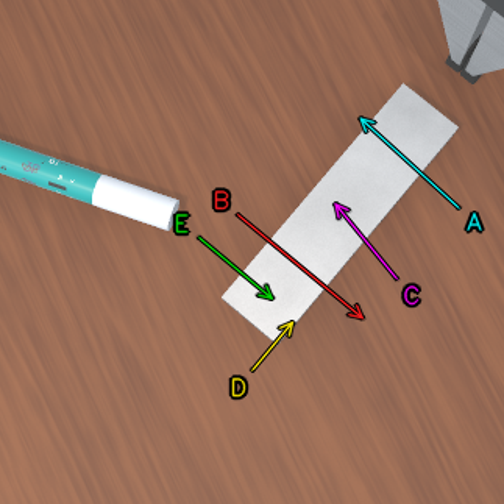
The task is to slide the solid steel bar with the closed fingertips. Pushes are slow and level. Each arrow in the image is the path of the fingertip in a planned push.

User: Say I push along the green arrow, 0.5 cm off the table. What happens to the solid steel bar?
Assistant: It slides, and turns counterclockwise by about 20° (seen from above).
